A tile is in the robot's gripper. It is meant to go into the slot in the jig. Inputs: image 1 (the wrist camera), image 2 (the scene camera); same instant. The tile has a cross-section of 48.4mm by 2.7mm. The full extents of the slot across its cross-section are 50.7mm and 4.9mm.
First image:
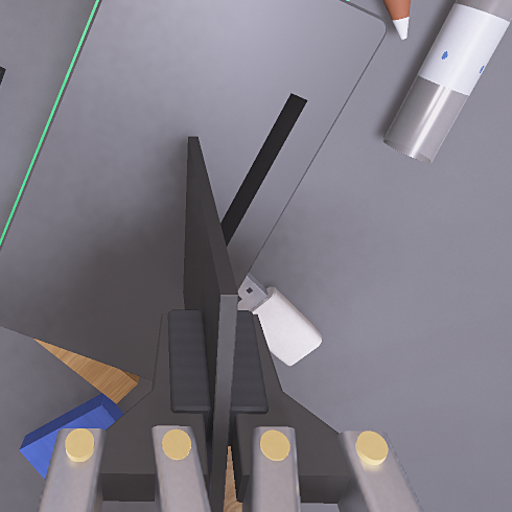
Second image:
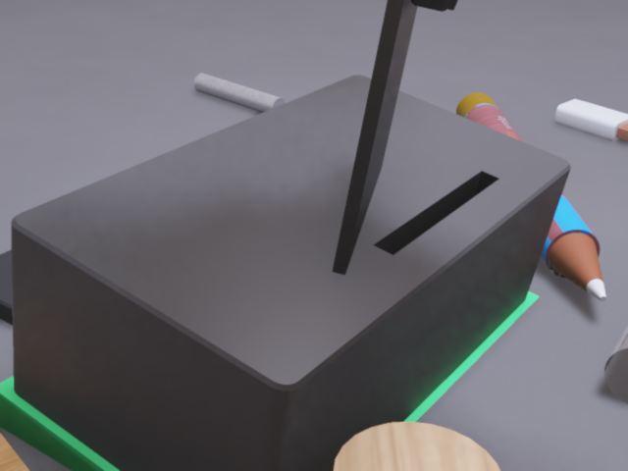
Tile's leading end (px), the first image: x=190, y=218
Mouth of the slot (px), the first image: x=254, y=179
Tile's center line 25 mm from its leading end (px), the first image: x=197, y=265
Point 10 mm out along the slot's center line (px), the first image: x=260, y=194
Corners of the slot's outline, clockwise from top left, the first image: x=291, y=92, x=307, y=100, x=221, y=257, x=205, y=251
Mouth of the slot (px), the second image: x=441, y=208
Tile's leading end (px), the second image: x=359, y=215
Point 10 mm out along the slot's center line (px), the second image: x=452, y=169
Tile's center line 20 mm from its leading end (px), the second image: x=377, y=131
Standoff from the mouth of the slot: 0.2 mm
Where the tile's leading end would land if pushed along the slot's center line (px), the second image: x=359, y=215
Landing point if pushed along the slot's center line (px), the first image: x=190, y=218

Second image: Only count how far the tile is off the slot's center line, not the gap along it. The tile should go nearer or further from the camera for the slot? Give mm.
Further, 11.6 mm.

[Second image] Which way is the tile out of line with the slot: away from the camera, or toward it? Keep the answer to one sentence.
It is out of line toward the camera.

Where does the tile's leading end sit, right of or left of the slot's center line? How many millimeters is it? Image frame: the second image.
17.2 mm left

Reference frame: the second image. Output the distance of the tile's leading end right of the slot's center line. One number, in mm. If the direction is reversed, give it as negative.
-17.2

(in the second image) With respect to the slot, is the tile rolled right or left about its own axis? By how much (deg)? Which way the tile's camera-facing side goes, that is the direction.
23° right

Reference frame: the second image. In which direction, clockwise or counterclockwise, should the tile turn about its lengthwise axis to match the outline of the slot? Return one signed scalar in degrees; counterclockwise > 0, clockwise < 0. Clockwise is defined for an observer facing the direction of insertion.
-23

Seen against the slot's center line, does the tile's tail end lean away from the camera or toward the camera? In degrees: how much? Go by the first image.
0°

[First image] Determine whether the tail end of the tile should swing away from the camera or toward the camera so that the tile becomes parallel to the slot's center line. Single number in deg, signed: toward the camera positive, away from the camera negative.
0
